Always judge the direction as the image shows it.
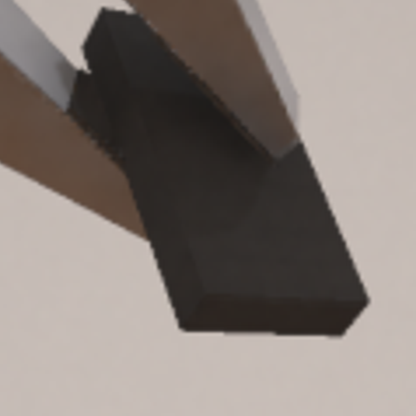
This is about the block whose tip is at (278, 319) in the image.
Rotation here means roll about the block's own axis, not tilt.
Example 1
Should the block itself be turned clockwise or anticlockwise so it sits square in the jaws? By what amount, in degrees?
25.1° clockwise

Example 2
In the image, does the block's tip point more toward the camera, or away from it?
toward
